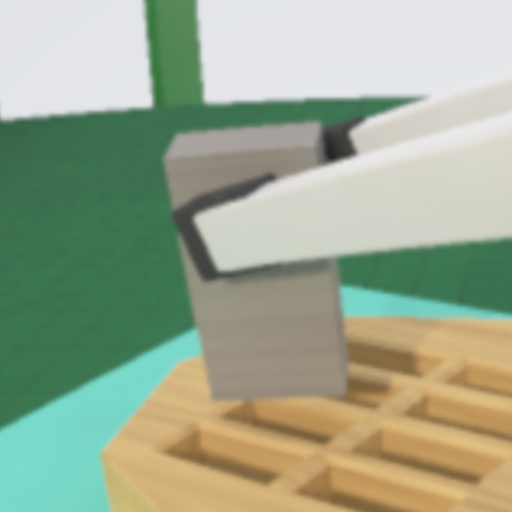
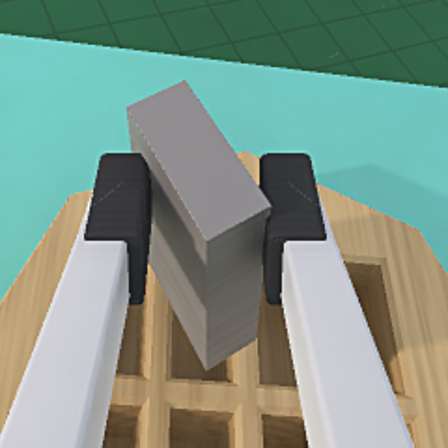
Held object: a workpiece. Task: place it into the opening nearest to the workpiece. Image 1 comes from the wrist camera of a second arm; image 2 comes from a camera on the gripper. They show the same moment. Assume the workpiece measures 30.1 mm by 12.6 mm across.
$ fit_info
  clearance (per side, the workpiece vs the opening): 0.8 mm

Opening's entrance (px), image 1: (286, 414)
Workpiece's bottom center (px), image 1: (281, 382)
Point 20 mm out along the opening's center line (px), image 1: (278, 334)
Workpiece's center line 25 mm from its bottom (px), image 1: (265, 286)
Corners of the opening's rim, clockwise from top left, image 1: (215, 413), (253, 390), (359, 416), (323, 441)
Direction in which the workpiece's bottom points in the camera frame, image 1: [0.06, 0.77, 0.64]
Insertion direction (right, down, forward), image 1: [0.03, 0.88, 0.47]
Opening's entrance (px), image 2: (202, 307)
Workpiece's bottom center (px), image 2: (197, 294)
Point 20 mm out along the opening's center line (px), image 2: (219, 264)
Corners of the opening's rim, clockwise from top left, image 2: (175, 243), (229, 248), (234, 380), (171, 375)
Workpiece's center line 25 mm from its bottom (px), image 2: (196, 243)
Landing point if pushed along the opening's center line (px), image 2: (190, 314)
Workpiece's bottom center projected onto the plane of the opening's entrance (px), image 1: (285, 421)

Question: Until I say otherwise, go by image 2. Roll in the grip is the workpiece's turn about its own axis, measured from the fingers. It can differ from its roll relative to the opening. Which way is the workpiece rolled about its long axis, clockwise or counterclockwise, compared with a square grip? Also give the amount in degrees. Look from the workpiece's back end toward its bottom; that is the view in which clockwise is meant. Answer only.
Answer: 30 deg counterclockwise

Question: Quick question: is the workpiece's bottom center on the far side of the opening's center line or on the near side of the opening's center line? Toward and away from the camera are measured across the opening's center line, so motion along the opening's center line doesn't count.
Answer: Near side

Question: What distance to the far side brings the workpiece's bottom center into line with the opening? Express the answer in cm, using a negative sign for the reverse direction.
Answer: 0.30

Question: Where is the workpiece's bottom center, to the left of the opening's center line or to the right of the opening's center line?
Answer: Left

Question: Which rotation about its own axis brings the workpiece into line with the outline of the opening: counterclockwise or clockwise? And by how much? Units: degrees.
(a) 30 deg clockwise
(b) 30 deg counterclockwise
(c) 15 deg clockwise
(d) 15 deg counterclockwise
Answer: a

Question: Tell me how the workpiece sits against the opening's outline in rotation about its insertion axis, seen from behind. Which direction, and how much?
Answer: Counterclockwise, 30 degrees

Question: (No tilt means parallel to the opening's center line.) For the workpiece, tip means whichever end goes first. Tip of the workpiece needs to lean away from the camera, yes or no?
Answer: No

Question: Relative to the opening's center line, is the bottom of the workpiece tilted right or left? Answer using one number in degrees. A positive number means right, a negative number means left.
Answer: 8

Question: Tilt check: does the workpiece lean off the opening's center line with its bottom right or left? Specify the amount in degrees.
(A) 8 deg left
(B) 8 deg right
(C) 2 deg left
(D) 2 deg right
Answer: B

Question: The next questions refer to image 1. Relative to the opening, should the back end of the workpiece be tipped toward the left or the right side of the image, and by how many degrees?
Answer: Toward the right side, 3 degrees
